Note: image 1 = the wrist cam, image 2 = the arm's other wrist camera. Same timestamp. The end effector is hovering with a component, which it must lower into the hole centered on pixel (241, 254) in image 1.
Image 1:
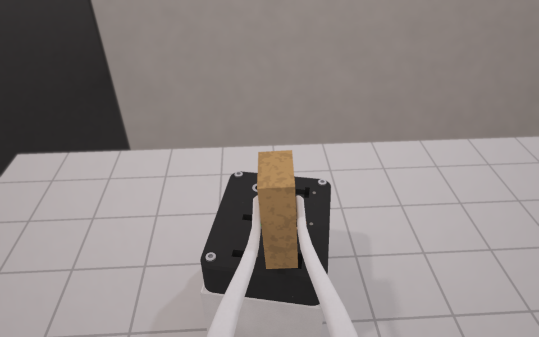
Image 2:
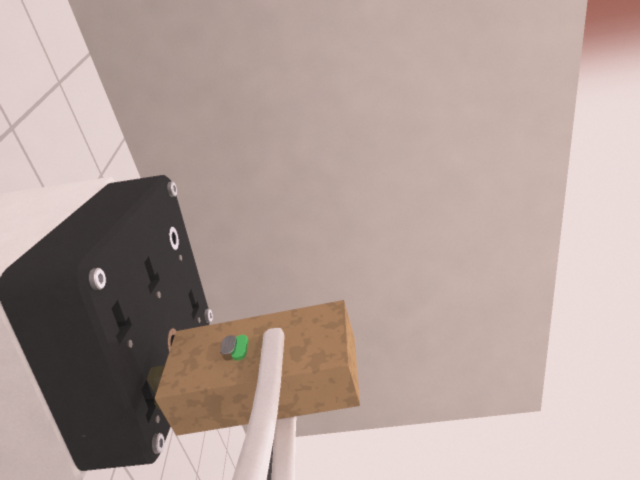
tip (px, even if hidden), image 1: (281, 256)
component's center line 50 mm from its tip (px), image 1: (276, 174)
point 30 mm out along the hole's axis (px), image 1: (238, 209)
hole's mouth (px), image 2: (120, 319)
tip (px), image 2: (155, 385)
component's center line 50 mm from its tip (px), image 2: (339, 352)
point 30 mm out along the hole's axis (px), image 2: (235, 304)
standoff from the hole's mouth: 4 mm
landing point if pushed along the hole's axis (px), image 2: (141, 386)
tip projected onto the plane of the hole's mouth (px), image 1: (281, 261)
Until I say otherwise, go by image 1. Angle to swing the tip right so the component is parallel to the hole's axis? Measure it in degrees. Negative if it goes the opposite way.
-4
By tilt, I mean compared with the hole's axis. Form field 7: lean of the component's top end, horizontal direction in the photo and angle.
Left, 4°
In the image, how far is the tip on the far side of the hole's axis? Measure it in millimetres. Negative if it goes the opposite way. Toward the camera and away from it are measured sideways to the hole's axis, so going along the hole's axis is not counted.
-5
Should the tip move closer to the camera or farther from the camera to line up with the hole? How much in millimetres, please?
farther, 5 mm
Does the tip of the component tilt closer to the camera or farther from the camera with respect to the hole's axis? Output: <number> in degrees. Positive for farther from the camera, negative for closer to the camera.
0
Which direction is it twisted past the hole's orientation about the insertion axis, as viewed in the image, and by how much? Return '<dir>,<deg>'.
counterclockwise,9
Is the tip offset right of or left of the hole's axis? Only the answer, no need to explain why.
right
